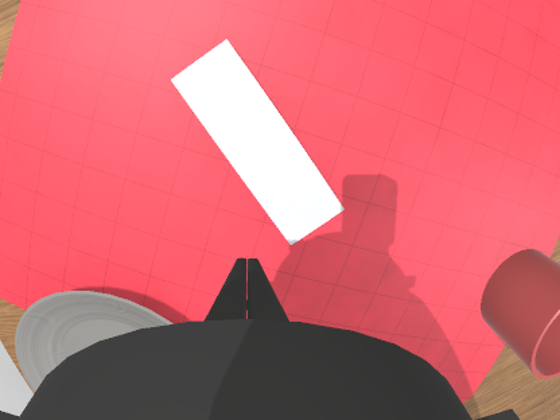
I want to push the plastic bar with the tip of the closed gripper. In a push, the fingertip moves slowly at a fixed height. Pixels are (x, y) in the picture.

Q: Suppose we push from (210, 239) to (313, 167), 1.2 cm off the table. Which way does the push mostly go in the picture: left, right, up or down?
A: right

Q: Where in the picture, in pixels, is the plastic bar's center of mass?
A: (260, 144)

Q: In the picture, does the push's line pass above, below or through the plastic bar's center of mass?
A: Below it

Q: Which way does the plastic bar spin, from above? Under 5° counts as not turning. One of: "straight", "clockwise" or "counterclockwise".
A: counterclockwise
